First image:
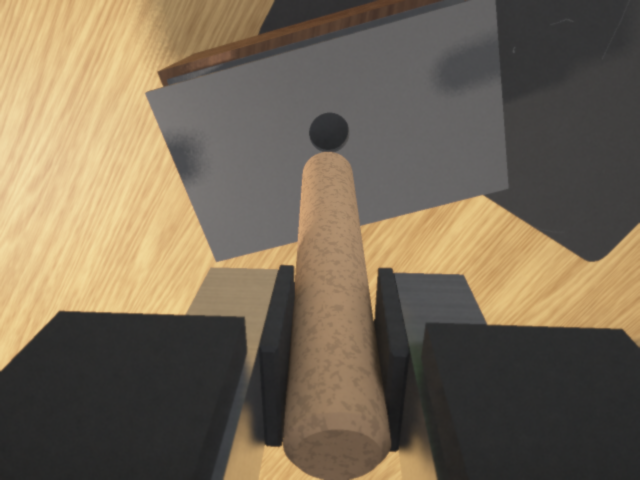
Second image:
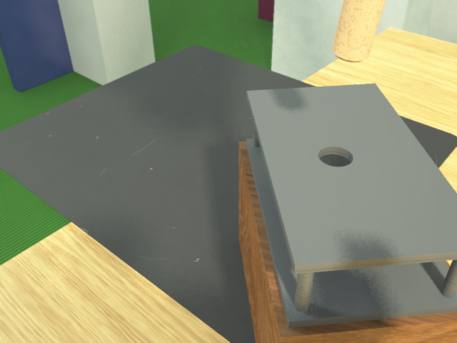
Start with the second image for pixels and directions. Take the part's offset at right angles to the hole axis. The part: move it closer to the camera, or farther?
Farther
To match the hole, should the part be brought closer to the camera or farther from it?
Farther
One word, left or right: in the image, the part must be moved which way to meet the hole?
right
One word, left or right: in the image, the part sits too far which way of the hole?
left
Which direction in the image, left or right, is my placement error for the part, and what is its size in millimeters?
Left, 1 mm
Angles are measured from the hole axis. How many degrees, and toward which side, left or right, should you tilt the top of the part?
6 degrees, left
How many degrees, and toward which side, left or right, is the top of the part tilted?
6 degrees, right
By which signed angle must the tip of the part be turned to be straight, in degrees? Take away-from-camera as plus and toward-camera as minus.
-2°
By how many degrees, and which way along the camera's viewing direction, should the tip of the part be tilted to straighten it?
2° toward the camera
